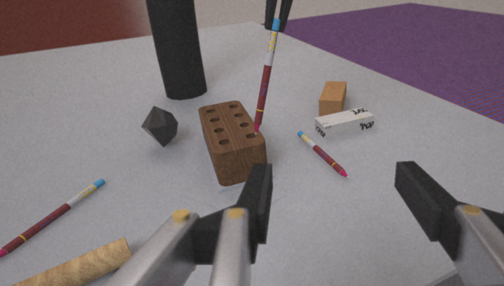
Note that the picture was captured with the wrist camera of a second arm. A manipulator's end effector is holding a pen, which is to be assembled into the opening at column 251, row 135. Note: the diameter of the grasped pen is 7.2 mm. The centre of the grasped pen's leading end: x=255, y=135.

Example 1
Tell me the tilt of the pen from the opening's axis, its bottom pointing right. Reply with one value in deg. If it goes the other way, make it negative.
-16
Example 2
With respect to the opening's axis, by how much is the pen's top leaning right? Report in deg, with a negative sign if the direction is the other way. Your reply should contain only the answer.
16
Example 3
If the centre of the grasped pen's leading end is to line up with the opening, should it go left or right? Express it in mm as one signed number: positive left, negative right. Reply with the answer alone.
4
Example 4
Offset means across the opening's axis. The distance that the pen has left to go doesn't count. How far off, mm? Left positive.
-4 mm
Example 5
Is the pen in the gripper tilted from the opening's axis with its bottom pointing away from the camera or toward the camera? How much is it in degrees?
8 degrees toward
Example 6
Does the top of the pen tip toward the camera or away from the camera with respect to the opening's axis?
Away
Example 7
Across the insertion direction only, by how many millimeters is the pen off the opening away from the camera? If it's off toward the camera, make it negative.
-10 mm
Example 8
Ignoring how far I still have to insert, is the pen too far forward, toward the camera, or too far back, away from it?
It's too far forward.
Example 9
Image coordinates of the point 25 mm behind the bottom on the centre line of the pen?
x=260, y=110
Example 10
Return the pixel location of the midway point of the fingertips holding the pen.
x=273, y=31
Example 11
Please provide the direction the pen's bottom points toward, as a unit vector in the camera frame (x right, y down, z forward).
[-0.20, 0.93, 0.32]
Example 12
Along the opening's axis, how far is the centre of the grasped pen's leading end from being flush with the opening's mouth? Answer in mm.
6 mm
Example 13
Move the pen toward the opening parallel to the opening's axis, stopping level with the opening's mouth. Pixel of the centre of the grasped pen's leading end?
x=256, y=139
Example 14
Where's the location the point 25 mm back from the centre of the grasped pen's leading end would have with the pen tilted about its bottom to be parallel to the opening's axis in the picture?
x=252, y=111
